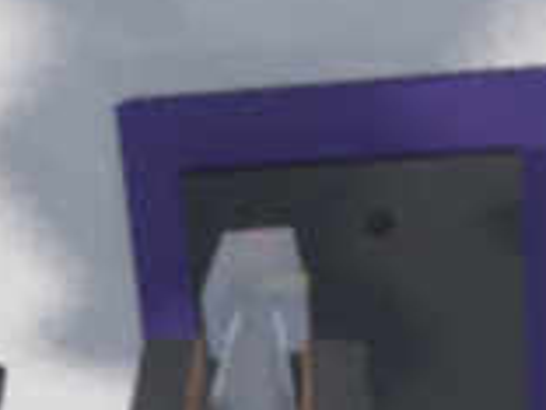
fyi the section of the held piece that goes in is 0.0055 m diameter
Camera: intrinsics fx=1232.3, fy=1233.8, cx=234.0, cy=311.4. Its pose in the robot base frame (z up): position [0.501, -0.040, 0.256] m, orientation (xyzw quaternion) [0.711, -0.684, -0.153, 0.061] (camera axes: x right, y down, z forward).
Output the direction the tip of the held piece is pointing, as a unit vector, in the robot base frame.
[0.15, 0.10, -0.98]
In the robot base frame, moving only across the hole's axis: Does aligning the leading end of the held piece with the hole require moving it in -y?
yes
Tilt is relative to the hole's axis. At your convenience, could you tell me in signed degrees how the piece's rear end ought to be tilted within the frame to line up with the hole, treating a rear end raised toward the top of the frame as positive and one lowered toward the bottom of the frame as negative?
+9°
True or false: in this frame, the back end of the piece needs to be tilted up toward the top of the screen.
True
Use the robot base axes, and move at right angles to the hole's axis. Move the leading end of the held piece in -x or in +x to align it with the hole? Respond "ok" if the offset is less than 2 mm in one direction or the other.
-x
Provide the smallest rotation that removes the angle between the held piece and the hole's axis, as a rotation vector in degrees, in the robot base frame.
[-6, 9, 0]
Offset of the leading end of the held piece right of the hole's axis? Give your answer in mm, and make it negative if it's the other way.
-20.2
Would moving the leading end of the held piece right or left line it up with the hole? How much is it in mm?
20.2 mm right
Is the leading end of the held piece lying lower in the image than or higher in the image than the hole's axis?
higher
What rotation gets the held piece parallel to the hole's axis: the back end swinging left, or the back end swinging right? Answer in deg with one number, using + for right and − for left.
-5
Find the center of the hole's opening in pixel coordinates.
[382, 222]
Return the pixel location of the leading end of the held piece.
[260, 240]
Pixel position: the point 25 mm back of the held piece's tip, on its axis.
[257, 304]
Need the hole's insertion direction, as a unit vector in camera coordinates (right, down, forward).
[0.13, -0.30, 0.95]
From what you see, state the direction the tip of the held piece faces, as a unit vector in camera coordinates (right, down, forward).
[0.04, -0.44, 0.89]
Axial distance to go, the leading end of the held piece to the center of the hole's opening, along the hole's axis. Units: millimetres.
Unclear when looking along the axis: probably 19 to 44 mm. A side view would settle it.
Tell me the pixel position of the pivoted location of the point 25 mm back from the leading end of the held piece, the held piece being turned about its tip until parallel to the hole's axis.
[242, 280]
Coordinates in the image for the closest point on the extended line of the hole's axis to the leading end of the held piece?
[378, 261]
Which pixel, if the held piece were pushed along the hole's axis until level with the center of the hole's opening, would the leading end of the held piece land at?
[278, 204]
